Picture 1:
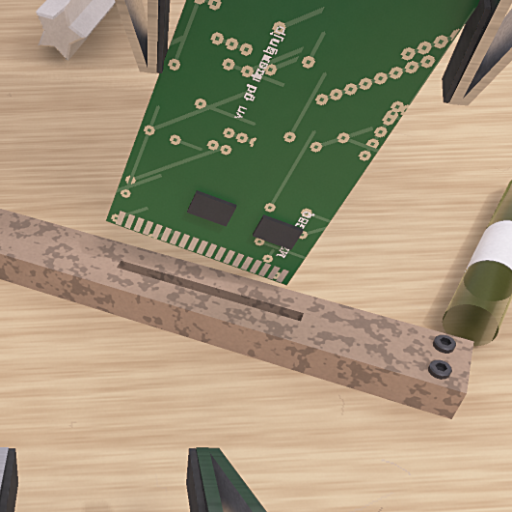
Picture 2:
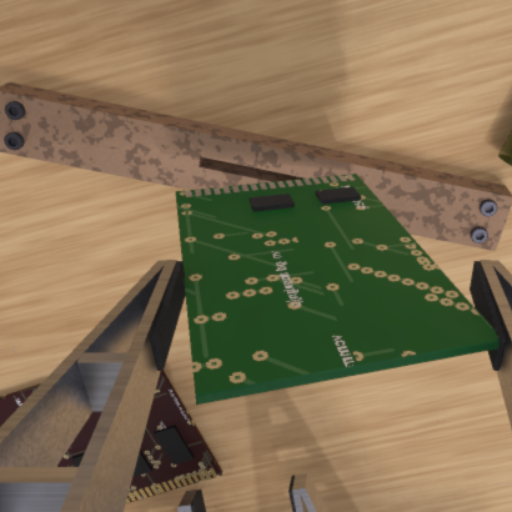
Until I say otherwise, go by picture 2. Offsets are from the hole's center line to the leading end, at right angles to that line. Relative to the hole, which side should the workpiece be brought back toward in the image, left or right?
Right
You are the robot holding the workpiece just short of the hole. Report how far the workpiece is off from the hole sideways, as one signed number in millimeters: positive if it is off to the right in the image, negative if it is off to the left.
-4 mm
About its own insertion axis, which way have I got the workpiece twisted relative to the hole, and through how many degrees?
Counterclockwise, through 12 degrees.
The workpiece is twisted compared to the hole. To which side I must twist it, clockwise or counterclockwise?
Clockwise
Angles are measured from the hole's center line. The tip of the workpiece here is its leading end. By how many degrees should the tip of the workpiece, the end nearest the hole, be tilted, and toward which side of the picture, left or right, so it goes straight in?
15° to the right
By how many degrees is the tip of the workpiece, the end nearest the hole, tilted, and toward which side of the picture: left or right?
15° to the left
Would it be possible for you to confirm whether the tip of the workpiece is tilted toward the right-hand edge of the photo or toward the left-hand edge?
It is tilted toward the left-hand edge.
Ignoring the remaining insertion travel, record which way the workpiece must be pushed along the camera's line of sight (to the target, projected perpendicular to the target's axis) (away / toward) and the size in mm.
Away, 1 mm
